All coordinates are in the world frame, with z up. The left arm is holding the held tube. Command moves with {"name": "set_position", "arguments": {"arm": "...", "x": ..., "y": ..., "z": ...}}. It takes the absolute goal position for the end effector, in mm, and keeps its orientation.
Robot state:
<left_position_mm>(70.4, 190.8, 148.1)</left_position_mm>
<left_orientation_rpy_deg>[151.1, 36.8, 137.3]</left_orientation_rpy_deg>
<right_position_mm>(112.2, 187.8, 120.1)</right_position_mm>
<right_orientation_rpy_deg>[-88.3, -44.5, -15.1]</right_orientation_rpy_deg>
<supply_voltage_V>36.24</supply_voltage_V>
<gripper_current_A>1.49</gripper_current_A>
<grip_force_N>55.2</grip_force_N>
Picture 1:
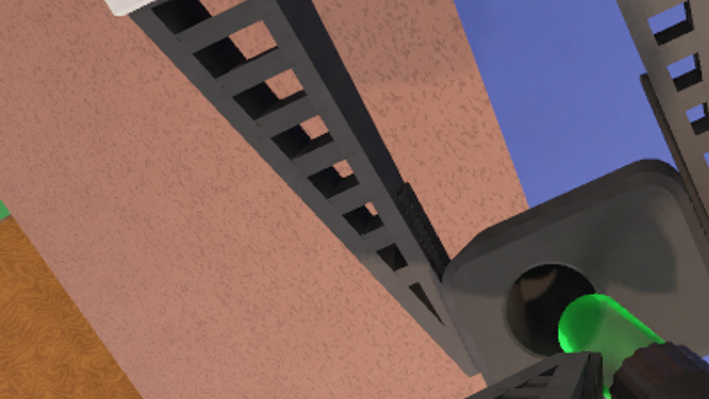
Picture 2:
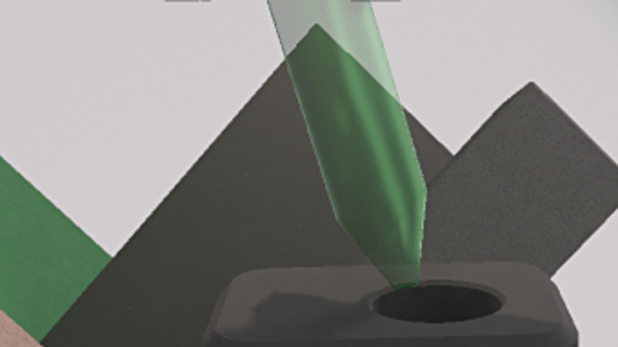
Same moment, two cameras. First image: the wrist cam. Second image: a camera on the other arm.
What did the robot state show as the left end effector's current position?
(70.4, 190.8, 148.1)
